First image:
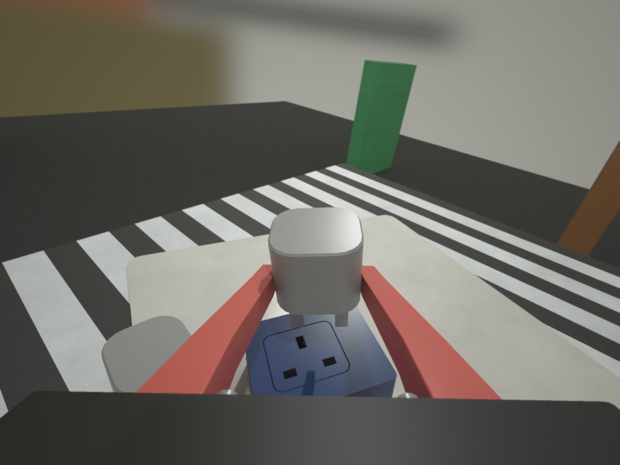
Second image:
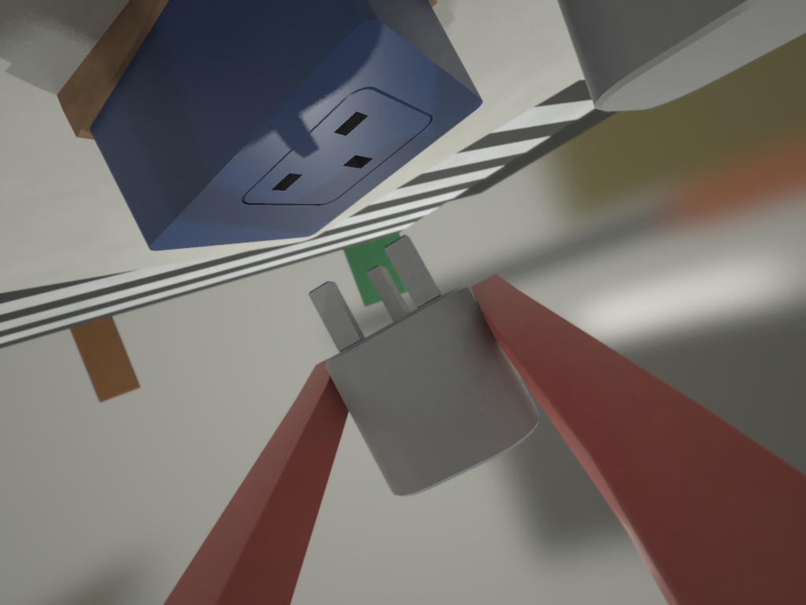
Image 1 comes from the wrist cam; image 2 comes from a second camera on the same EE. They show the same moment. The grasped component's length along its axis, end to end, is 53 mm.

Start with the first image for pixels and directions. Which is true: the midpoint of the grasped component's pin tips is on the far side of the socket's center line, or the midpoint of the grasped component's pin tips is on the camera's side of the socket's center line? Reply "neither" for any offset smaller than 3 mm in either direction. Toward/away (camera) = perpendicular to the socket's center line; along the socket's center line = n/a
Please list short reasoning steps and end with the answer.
The first image: leading end at [319, 310], socket at [304, 352]
The second image: leading end at [368, 266], socket at [341, 159]
Let g be the gap along the axis, d the offset away from the first image's camera, and s the offset to the right in the first image
s ≈ 8.8 mm
In the first image it looks 20.9 mm out along the axis: 0.59 g + 0.81 d - 0.03 s = 20.9
In the second image it looks 26.9 mm out along the axis: 0.92 g + 0.38 d + 0.08 s = 26.9
Solving: g = 25.3 mm, d = 7.7 mm
=> Far side
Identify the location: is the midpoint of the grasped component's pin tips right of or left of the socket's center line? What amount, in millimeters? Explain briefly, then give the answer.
Leading end at [319, 310], socket at [304, 352]
Gap along the axis ≈ 25.2 mm
Pushed straight in, it lands at [320, 340]
Its miss has a component of 15.5 px right
Scale that way ≈ 1.76 px/mm
Offset = 15.5 / 1.76 = 8.8 mm
=> Right, 8.8 mm
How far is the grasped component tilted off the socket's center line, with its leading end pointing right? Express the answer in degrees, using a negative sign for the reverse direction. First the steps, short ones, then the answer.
Leading end at [319, 310]
50 mm back along its center line: [315, 234]
If it were straight, that would be at [318, 232]
The difference has a component of 3.0 px left
At about 2.24 px/mm, that's 3.0 / 2.24 = 1.3 mm
Its tail end leans asin(1.3 / 50) = 1° that way, so its leading end points right
=> 1
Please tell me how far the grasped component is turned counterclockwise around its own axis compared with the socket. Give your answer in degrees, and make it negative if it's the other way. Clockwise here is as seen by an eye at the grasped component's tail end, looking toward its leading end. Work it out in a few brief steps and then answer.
Across its leading end, its midline runs from [293, 310] to [346, 309]
Matched to the socket, that would run from [294, 317] to [344, 303]
So it's rolled about 19° clockwise
=> -19
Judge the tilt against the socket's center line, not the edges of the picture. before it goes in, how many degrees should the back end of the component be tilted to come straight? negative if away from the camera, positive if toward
-2°
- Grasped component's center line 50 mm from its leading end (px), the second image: [460, 434]
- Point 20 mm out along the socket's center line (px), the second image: [379, 230]
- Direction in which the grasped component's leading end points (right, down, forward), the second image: [-0.48, -0.87, 0.07]
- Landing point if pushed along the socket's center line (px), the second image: [325, 184]
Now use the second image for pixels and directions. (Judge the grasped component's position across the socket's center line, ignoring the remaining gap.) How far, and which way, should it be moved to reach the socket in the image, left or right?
6.8 mm right
